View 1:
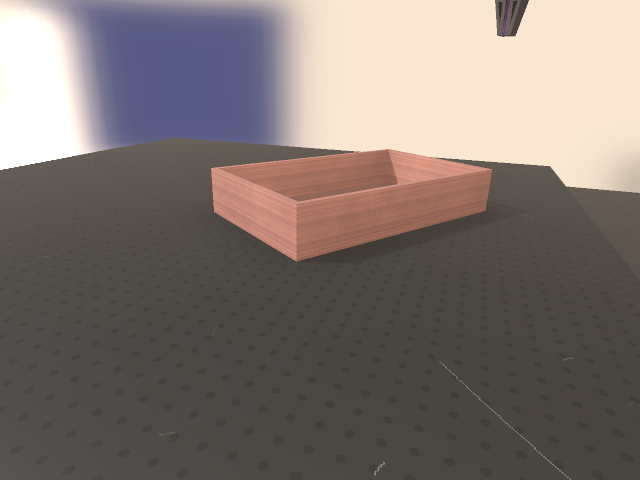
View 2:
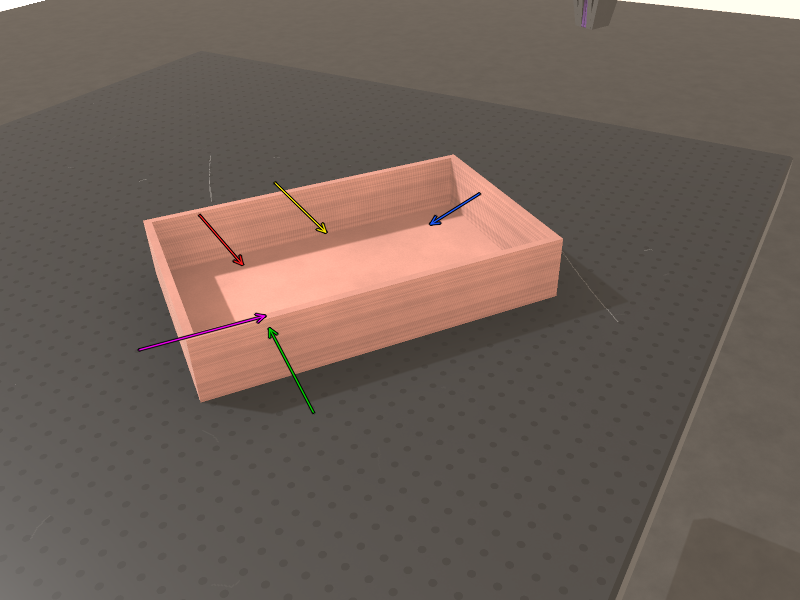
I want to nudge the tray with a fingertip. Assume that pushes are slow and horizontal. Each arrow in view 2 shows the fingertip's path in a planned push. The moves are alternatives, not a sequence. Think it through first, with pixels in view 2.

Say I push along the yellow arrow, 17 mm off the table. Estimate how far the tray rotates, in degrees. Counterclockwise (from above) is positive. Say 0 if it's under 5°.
Center of mass: (348, 268)
Path: (275, 182) to (325, 232)
Looking along the push, its line passes 2 mm left of the center of mass.
That leaves almost no lever to turn it.
Answer: 0

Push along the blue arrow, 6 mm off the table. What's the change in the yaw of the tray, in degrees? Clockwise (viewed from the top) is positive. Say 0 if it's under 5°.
Center of mass: (348, 268)
Path: (479, 193) to (430, 223)
Looking along the push, its line passes 1 mm right of the center of mass.
That leaves almost no lever to turn it.
Answer: 0
